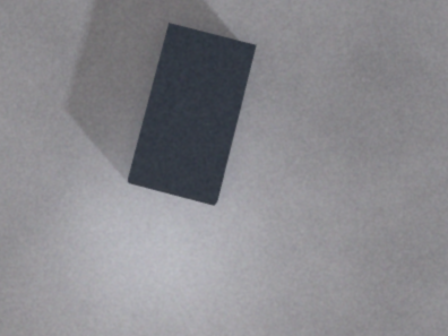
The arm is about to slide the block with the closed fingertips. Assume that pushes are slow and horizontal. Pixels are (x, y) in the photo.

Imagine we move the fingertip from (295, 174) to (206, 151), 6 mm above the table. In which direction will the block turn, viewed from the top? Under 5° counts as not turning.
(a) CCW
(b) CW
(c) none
b
